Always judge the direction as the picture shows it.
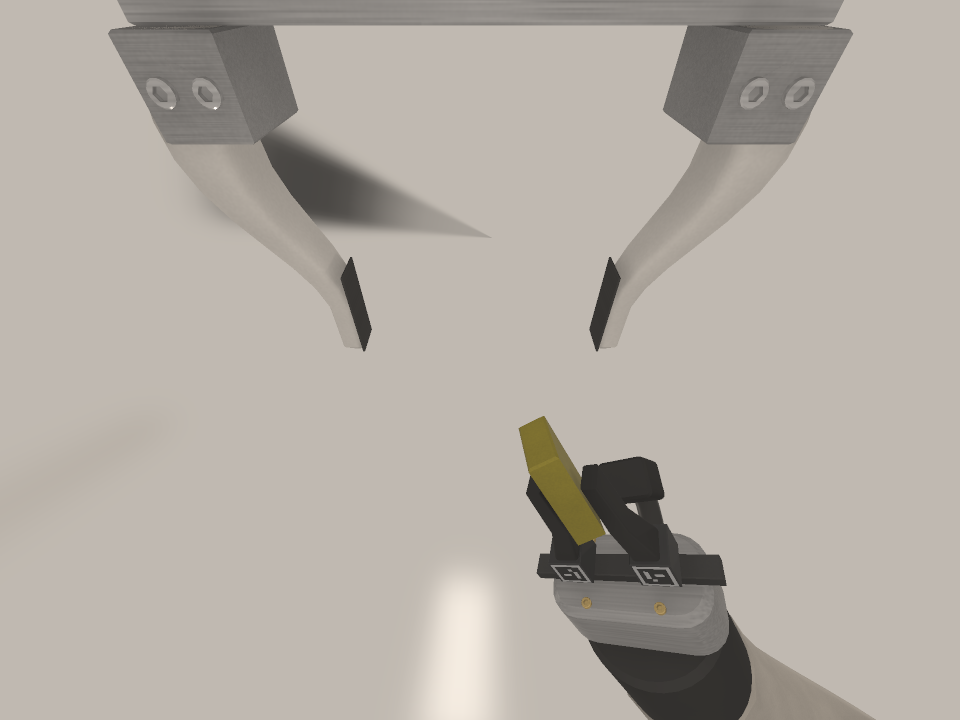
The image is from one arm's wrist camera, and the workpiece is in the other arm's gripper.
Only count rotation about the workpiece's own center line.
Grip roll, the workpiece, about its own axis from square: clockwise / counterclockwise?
counterclockwise
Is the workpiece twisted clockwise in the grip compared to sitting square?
no
